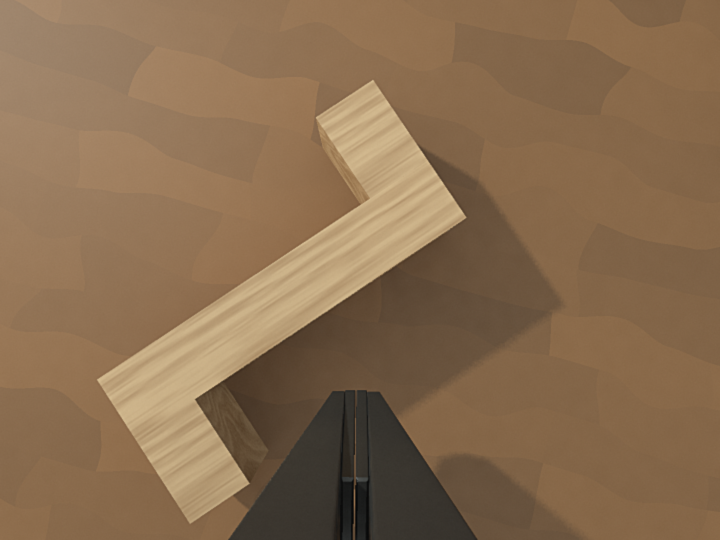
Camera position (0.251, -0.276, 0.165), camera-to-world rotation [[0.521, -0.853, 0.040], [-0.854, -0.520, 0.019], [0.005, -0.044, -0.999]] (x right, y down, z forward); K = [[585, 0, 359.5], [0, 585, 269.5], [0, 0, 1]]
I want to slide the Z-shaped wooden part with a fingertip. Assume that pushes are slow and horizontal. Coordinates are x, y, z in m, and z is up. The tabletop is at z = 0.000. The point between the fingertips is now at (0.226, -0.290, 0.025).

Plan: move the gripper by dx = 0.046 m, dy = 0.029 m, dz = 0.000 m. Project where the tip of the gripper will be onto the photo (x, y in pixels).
(353, 191)

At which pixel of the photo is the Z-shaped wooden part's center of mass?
(290, 297)

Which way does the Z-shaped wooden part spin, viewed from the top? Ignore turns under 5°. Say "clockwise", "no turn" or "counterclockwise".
counterclockwise

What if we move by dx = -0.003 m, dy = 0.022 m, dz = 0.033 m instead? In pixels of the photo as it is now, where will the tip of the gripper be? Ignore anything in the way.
(244, 406)
